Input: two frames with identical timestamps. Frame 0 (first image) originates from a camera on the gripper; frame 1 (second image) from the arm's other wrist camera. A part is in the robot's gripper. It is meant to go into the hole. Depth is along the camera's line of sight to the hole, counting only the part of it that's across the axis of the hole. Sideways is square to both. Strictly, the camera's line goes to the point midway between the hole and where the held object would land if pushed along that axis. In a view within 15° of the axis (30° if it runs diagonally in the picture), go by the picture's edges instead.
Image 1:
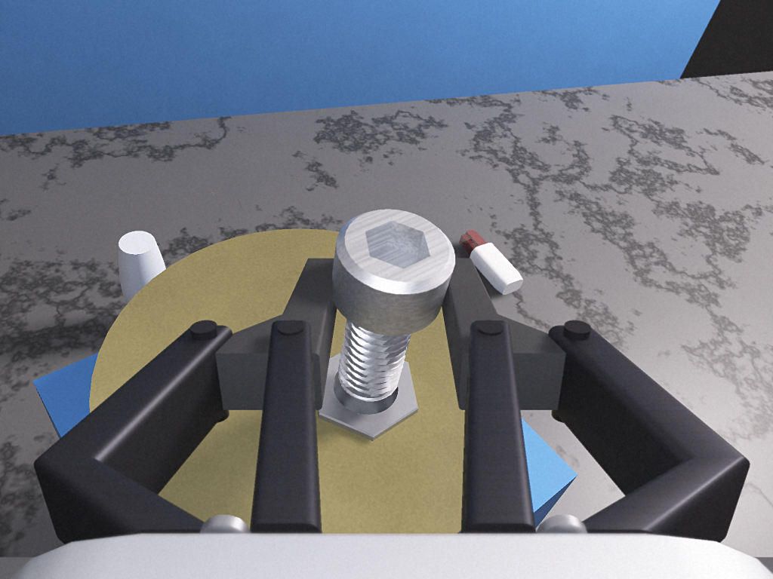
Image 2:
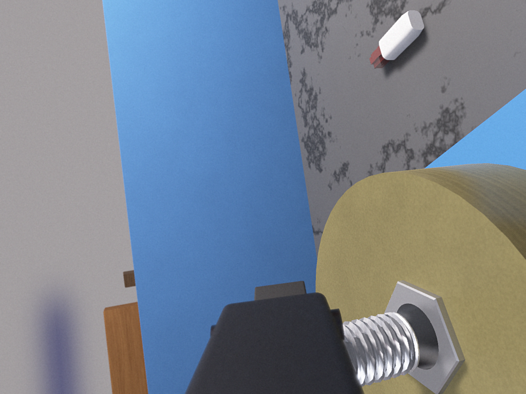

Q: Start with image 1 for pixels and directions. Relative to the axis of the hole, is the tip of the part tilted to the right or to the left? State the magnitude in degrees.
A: 0 degrees
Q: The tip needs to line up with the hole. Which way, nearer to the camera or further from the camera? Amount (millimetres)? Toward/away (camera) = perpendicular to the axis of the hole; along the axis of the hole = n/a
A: further, 0.6 mm
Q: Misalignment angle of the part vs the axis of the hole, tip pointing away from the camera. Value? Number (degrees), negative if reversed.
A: 0
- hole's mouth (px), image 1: [365, 386]
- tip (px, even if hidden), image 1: [367, 376]
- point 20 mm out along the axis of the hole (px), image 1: [375, 339]
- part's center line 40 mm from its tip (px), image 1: [392, 268]
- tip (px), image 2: [401, 341]
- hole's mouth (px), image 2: [415, 335]
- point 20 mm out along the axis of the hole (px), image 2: [350, 352]
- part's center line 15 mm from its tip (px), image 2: [351, 354]
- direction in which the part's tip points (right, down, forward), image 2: [0.94, -0.10, 0.33]
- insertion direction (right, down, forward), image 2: [0.94, -0.11, 0.33]
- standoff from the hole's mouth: 5.0 mm
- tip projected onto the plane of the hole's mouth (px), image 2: [416, 337]
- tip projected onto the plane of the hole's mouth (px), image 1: [365, 387]
